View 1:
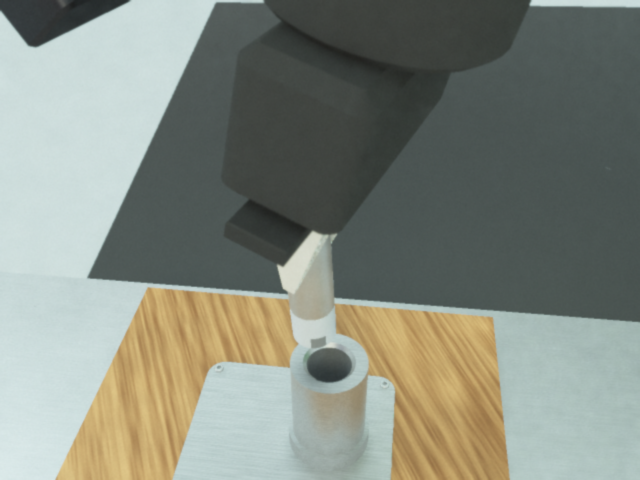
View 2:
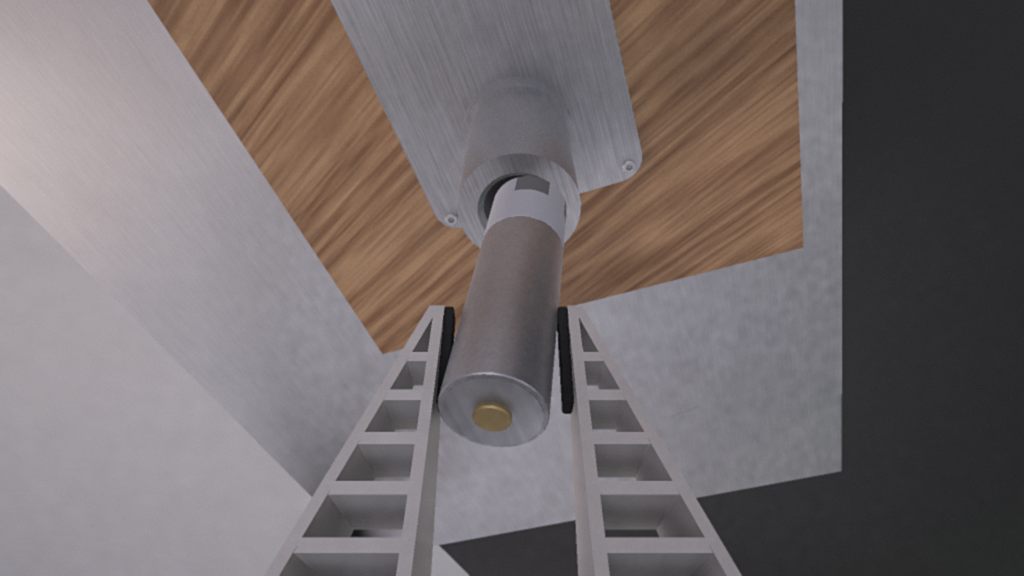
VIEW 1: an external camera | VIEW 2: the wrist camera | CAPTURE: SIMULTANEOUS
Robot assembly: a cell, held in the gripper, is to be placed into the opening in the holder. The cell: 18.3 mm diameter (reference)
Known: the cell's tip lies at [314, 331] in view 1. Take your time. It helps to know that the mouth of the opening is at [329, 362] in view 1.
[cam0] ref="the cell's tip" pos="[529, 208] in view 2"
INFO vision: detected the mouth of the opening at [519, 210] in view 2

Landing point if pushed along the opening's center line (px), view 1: [314, 351]
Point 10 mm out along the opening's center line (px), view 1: [329, 346]
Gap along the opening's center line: 12.9 mm
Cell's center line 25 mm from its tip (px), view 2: [519, 267]
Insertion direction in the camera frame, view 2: [0.00, -0.62, 0.79]
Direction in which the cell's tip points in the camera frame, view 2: [0.12, -0.62, 0.78]
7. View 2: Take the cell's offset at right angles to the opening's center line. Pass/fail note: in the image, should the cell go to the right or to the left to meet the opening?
To the left
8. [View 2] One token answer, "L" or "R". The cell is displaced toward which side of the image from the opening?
R
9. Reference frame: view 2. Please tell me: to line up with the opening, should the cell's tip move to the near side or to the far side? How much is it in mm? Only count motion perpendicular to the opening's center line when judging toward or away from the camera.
8.0 mm to the far side
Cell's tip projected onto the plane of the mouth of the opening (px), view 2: [528, 183]
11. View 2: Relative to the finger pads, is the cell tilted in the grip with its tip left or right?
Right
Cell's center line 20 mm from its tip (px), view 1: [311, 300]
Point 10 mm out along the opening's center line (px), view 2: [519, 230]
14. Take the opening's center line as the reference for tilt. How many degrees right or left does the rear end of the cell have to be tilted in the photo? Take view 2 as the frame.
6.6° right.
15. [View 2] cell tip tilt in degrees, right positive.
6.6
